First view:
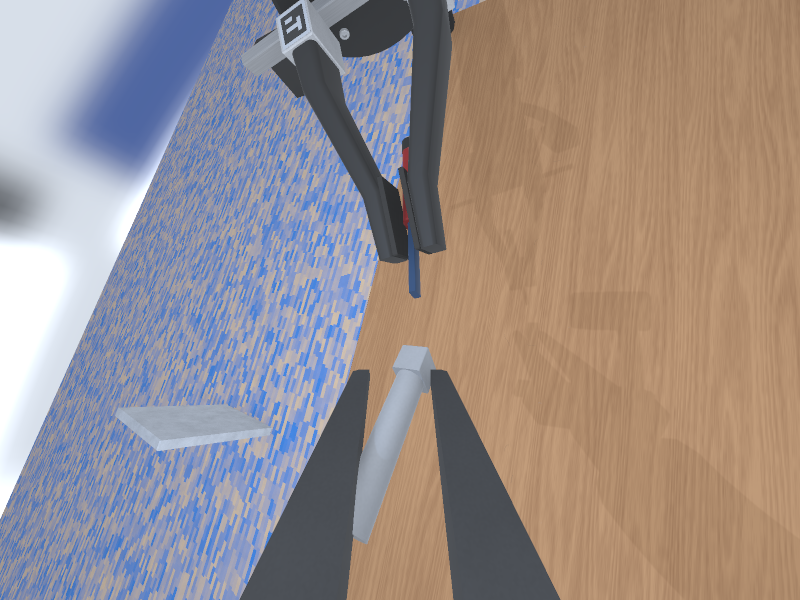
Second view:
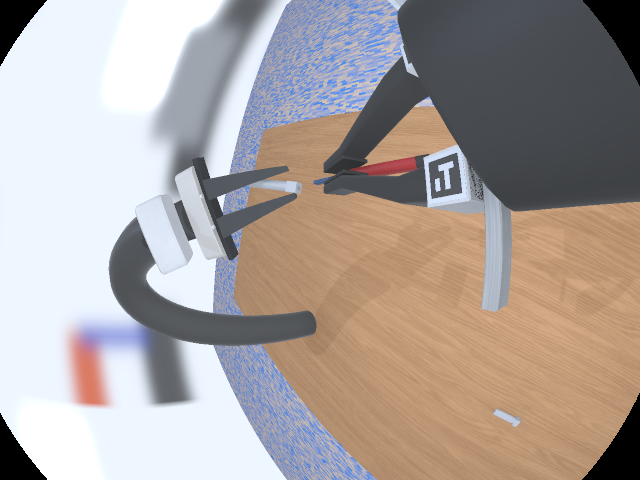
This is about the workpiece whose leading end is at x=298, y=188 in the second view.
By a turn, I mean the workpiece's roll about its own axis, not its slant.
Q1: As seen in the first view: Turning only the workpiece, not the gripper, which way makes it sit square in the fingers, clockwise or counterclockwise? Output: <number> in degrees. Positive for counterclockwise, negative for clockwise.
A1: -18.9

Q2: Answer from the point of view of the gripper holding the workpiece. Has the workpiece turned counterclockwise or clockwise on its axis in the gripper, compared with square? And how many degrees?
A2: 18.9° counterclockwise
